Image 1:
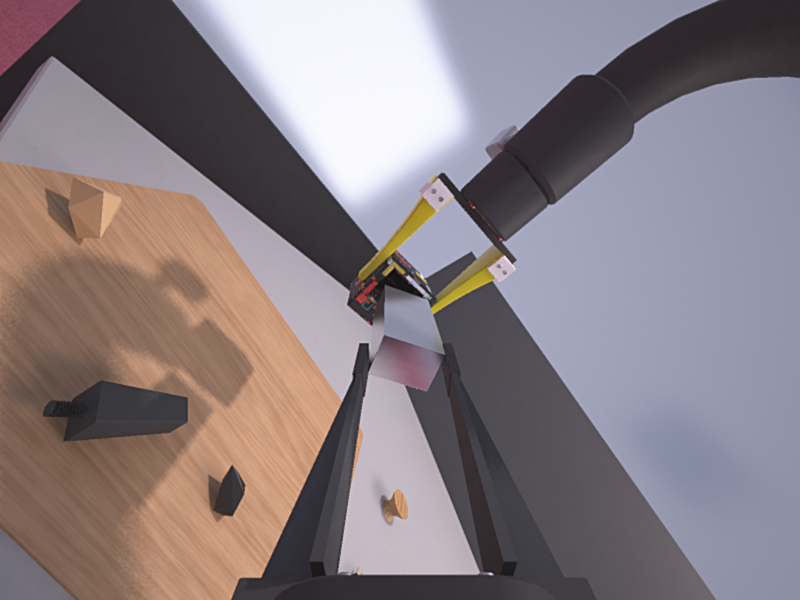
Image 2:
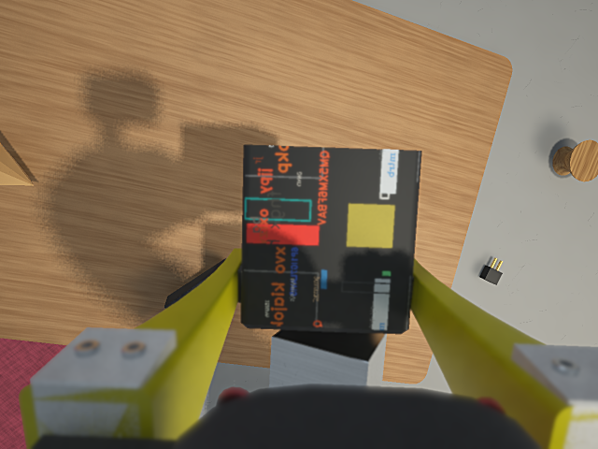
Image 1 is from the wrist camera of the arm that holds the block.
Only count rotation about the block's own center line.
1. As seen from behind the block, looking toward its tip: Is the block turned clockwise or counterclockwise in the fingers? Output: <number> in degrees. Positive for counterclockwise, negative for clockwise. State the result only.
-21

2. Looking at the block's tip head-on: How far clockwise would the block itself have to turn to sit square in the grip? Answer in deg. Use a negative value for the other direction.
21

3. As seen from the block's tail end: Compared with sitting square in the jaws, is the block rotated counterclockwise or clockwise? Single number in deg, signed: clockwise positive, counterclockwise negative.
21
